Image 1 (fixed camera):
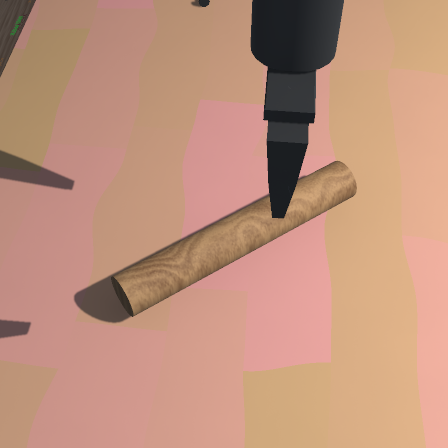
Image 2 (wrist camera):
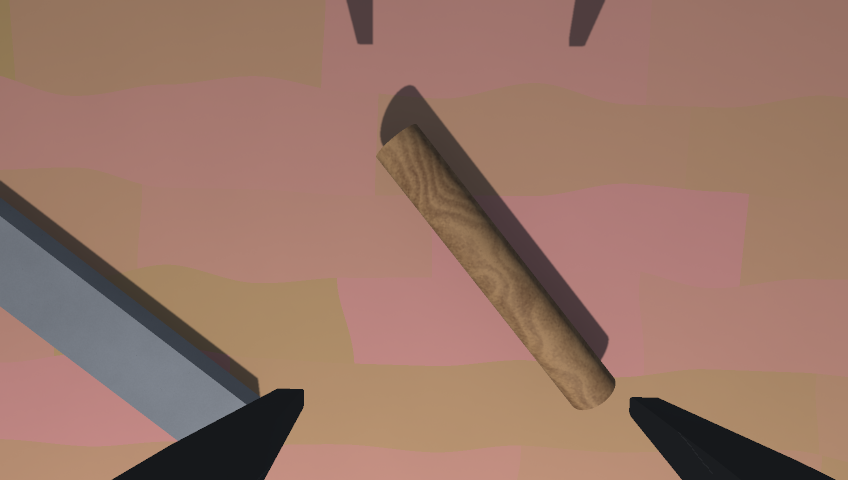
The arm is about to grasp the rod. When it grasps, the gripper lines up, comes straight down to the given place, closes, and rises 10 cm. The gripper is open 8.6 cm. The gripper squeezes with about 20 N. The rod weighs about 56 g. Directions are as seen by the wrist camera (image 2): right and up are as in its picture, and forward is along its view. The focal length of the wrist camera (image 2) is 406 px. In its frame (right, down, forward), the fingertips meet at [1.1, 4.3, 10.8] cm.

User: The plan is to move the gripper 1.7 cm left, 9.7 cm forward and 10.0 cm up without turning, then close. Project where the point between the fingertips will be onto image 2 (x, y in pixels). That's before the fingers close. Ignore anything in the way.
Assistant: [412, 125]

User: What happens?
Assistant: It slips out as the fingers close.

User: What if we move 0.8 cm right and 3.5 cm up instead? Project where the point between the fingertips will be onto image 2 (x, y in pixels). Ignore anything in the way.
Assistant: [496, 270]

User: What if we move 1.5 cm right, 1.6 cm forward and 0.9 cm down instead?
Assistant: [508, 410]

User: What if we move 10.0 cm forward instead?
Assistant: [445, 323]

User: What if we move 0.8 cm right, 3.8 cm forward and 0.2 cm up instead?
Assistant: [476, 353]

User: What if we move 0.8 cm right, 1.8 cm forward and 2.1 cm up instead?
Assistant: [485, 309]

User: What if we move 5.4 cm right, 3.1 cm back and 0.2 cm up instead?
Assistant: [766, 456]

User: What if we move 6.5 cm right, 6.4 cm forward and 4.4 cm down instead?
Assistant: [602, 445]

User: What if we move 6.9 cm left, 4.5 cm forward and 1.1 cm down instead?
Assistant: [270, 382]
